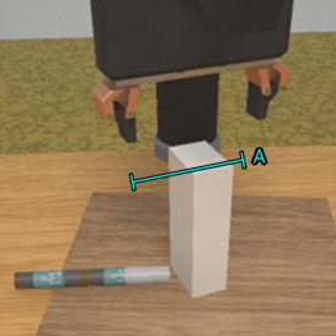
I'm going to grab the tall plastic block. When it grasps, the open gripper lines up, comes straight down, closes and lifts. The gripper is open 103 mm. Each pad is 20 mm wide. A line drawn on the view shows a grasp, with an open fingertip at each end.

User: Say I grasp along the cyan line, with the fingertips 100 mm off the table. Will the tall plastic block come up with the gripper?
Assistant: Yes.
